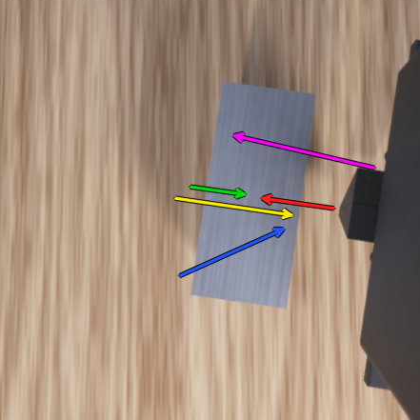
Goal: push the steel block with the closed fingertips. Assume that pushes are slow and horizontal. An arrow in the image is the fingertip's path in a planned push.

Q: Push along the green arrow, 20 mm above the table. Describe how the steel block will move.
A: It slides along with almost no turn.
